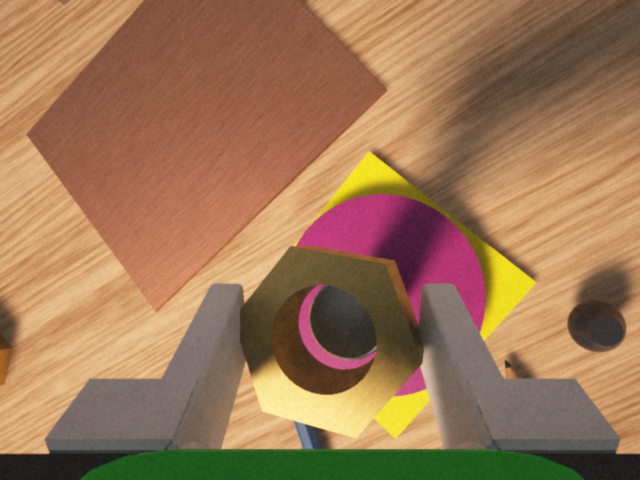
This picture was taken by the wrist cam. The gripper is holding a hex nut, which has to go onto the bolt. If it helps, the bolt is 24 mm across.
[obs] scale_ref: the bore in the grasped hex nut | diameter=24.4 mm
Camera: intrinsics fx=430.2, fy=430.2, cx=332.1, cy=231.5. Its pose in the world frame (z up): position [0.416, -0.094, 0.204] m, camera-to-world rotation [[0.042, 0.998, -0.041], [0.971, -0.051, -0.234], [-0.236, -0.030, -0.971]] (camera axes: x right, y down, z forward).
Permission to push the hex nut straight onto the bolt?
Yes. It's lined up and straight, so guide it straight on.
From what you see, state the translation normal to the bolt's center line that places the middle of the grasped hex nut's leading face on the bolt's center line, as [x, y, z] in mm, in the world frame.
[0.0, 0.0, 0.0]
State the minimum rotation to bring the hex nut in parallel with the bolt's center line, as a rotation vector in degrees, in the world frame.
[0, 0, 0]
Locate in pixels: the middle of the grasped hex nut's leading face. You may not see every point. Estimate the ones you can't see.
(341, 323)
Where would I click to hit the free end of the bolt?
(346, 319)
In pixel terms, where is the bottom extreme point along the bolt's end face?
(346, 358)
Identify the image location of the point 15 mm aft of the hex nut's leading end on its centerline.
(328, 334)
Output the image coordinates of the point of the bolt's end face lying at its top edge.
(346, 281)
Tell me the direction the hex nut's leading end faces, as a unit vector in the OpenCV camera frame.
[0.23, 0.03, 0.97]
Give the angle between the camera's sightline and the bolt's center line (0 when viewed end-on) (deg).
15
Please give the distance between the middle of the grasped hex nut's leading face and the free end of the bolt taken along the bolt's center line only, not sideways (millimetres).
6.6
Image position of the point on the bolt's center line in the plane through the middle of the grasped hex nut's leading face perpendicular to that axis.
(341, 323)
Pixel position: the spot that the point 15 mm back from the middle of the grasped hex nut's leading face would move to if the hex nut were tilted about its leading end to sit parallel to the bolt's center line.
(328, 334)
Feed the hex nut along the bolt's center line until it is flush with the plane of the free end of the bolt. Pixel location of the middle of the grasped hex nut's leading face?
(346, 319)
